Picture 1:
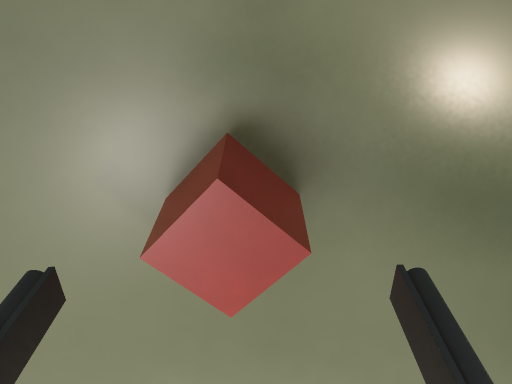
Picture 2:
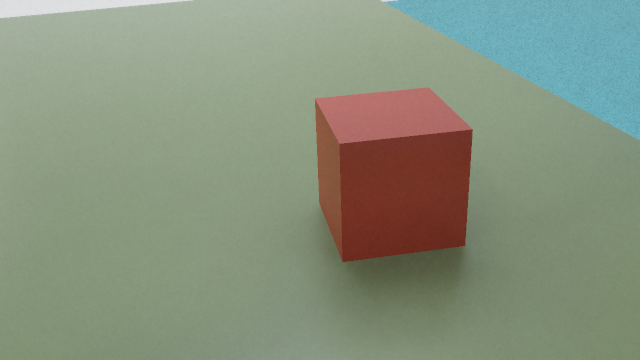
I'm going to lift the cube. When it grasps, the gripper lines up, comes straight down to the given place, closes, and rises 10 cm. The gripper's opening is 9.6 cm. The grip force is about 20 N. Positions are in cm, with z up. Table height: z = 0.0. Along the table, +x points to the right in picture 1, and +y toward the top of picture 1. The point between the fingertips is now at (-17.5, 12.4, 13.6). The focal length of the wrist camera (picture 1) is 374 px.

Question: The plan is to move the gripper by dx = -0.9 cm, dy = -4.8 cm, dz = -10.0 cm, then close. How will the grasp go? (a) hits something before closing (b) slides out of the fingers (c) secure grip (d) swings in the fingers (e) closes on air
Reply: c

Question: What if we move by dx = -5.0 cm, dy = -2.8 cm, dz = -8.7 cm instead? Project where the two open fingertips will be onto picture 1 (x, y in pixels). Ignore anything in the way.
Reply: (57, 209) and (237, 208)

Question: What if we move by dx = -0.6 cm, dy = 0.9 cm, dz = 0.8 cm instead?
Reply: (13, 279) and (384, 276)

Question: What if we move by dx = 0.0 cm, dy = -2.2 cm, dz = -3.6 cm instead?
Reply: (115, 262) and (354, 261)

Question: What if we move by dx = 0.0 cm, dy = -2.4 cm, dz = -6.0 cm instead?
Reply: (134, 234) and (342, 232)

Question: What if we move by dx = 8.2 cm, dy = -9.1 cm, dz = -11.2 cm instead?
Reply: (294, 272) and (438, 271)

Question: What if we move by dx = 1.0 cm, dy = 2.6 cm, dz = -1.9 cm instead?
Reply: (101, 175) and (419, 172)

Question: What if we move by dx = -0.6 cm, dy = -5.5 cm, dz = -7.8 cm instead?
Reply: (141, 260) and (317, 259)
